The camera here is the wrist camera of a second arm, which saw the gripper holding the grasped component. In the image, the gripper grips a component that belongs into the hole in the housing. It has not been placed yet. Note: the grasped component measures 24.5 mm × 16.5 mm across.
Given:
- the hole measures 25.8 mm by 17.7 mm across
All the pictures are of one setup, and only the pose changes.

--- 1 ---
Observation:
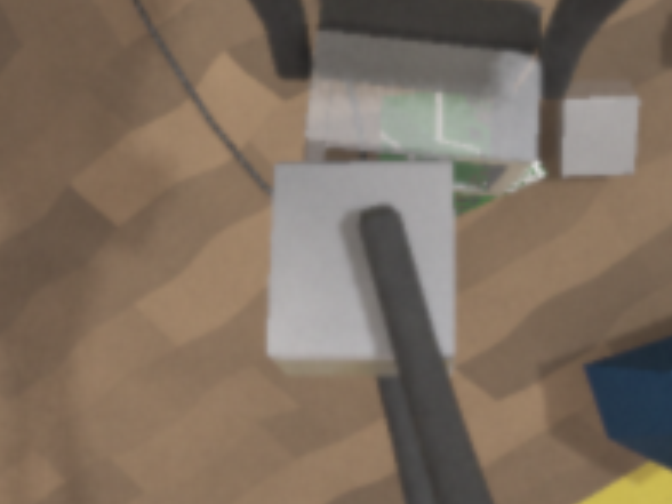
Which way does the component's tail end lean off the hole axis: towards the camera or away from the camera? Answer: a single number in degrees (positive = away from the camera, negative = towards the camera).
-6
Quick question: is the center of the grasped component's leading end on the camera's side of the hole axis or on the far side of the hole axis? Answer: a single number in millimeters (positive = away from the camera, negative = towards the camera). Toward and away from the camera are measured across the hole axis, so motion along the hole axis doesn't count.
-0.7
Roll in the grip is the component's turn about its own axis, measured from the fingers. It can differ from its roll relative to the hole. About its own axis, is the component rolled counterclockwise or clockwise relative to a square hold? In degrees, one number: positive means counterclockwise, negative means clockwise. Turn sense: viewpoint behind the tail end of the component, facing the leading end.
8
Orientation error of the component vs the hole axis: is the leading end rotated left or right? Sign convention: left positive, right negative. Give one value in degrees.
5
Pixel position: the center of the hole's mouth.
[411, 170]
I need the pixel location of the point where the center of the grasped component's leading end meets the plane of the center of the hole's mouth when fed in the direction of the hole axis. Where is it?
[368, 165]
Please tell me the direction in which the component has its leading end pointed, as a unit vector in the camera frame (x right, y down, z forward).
[0.03, -0.91, 0.42]

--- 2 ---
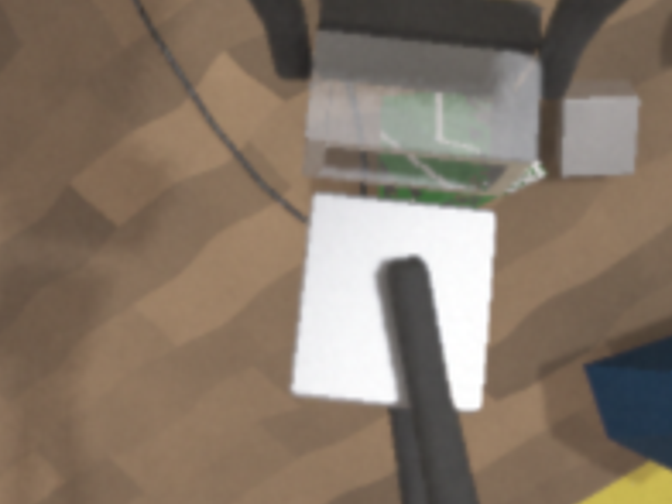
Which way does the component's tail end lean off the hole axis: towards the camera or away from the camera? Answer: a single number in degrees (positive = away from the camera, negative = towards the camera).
0
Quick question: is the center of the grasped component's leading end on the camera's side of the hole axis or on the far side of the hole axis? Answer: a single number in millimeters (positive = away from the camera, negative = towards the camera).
-2.0
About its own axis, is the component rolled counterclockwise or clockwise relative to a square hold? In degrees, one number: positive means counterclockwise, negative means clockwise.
0
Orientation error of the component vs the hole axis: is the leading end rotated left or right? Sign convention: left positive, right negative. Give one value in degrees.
0
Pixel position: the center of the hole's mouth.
[411, 170]
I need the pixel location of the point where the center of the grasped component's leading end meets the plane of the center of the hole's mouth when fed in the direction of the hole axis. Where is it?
[401, 166]
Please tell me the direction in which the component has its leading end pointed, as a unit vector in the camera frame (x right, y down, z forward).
[0.11, -0.94, 0.32]

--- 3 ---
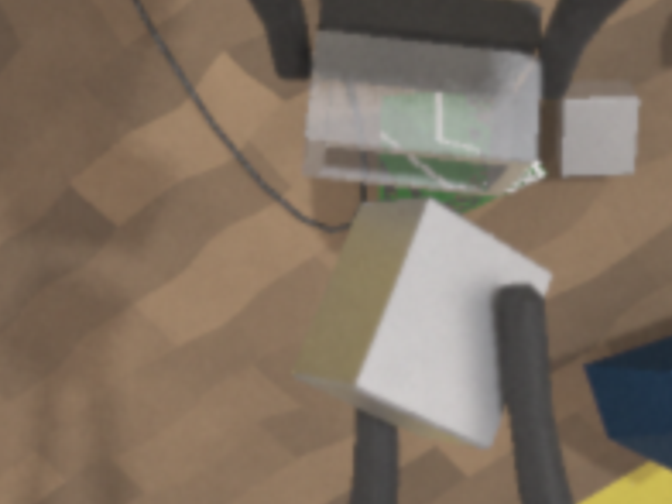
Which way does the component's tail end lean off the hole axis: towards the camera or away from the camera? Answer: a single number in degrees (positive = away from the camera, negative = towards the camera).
-7
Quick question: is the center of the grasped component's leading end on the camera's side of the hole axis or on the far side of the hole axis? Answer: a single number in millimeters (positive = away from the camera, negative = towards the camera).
0.9
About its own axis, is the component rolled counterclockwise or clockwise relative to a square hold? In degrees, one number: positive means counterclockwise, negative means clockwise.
19
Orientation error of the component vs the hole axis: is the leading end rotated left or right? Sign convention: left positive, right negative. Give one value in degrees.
-15
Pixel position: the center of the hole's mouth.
[411, 170]
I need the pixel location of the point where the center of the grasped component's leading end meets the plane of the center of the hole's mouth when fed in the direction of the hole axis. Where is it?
[462, 175]
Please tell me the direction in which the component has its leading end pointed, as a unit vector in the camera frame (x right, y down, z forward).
[0.37, -0.85, 0.38]
